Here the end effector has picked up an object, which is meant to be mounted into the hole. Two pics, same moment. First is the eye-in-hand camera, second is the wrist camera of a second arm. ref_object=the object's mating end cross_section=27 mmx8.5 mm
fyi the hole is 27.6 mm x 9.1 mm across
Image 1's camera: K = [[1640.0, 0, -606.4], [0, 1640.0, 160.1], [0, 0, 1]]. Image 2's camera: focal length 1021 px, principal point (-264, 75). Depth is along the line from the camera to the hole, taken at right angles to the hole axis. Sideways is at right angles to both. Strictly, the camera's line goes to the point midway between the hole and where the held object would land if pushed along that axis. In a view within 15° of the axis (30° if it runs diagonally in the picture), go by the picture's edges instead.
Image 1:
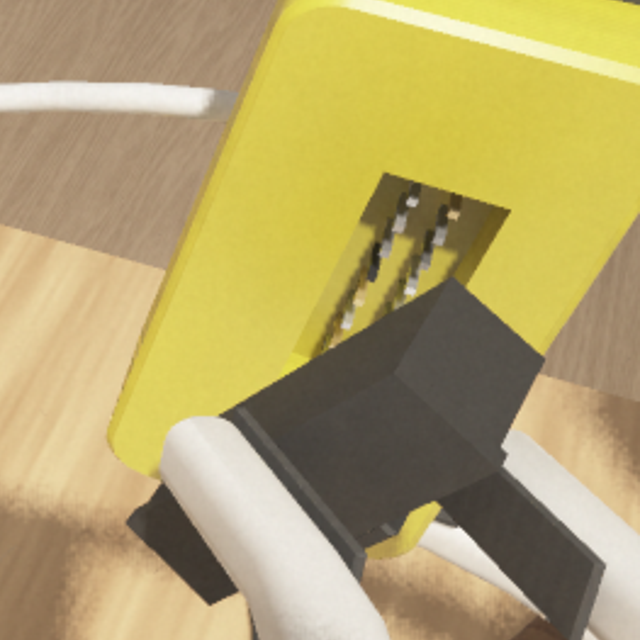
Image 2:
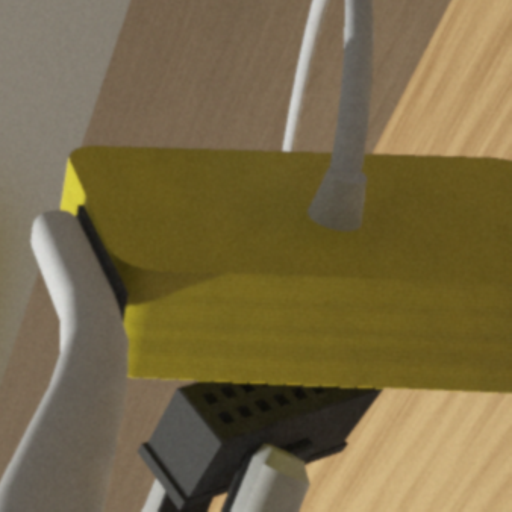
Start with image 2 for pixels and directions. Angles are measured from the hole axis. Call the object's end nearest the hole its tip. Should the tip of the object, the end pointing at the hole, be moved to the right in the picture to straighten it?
No
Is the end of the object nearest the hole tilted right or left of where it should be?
right
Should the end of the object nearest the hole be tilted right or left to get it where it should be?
left
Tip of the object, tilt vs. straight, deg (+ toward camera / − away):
8°
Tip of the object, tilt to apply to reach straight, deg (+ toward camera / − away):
-8°
